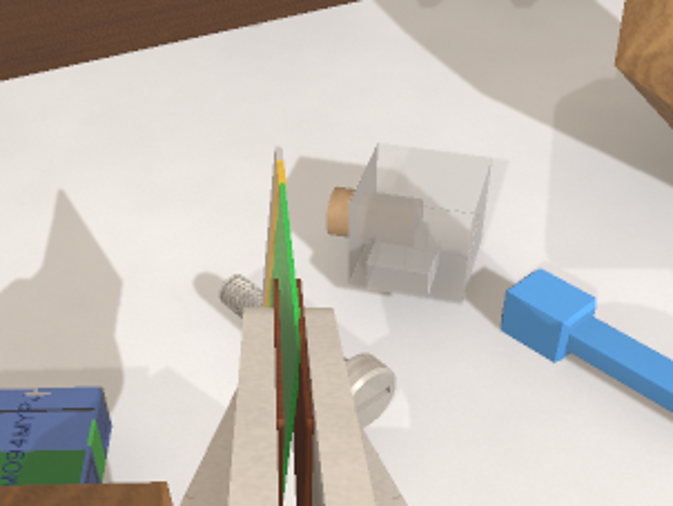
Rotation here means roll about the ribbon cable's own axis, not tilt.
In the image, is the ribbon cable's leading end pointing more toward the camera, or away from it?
Away
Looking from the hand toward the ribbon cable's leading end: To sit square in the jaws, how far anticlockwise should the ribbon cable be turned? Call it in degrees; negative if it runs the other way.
+4
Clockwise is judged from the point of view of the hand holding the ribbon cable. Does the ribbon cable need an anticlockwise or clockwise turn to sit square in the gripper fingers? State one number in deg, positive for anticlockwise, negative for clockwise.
+4
